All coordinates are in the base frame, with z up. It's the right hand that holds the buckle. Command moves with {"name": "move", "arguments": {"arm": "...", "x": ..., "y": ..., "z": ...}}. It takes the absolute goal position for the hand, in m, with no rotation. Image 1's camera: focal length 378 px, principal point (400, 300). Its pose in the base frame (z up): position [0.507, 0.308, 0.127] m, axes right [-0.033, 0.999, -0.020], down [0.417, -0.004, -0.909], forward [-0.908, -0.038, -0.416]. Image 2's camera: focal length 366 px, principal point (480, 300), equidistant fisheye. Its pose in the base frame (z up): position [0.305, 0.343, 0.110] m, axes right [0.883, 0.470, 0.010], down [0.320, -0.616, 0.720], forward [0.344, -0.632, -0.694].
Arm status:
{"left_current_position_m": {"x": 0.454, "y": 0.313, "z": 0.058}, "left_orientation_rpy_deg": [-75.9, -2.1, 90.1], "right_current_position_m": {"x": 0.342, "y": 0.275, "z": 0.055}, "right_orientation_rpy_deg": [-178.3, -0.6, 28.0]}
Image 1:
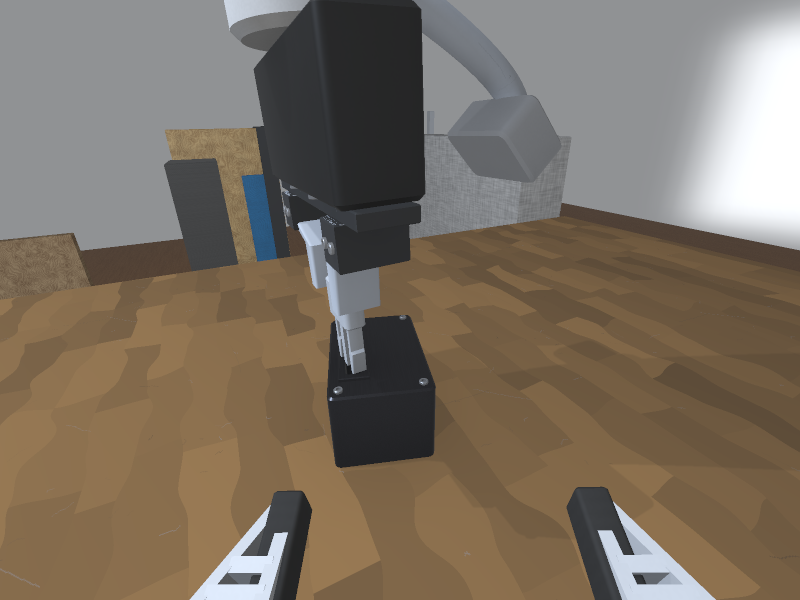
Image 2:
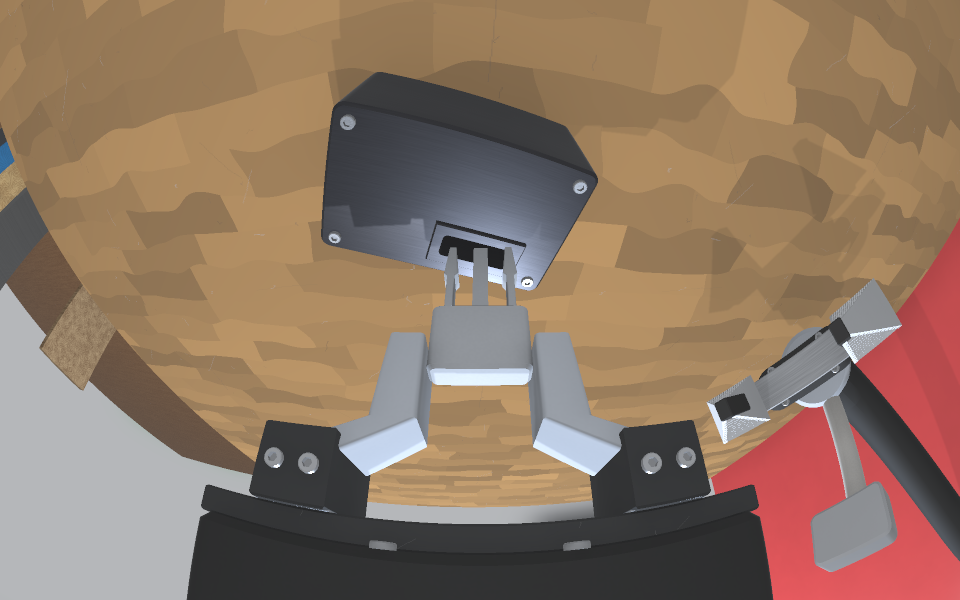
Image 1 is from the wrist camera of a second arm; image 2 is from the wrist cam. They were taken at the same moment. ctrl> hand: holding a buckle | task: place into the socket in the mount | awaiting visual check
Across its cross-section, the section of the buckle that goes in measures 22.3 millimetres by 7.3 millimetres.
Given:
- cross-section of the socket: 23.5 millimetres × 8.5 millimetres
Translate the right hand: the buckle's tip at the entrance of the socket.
{"name": "move", "arguments": {"arm": "right", "x": 0.340, "y": 0.275, "z": 0.055}}
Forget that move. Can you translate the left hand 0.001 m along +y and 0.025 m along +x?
{"name": "move", "arguments": {"arm": "left", "x": 0.479, "y": 0.314, "z": 0.058}}
